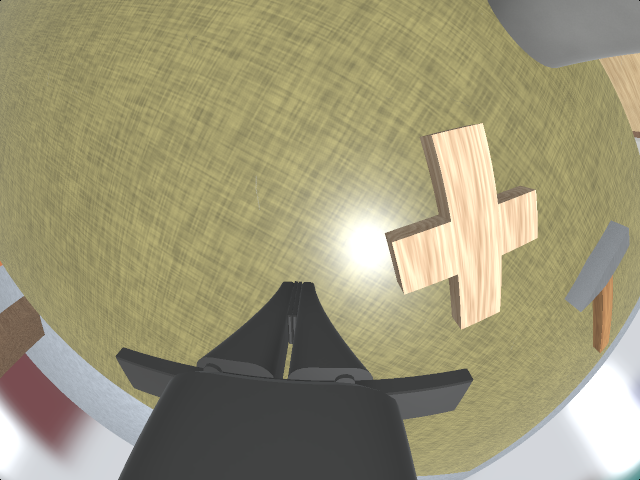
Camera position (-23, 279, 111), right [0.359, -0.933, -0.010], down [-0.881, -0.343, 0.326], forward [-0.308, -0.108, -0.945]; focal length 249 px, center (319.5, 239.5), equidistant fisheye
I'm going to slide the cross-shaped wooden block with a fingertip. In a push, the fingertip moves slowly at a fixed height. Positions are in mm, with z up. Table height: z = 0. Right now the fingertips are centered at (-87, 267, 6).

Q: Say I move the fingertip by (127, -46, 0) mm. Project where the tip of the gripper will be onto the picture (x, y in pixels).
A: (483, 94)

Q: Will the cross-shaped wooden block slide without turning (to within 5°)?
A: No.
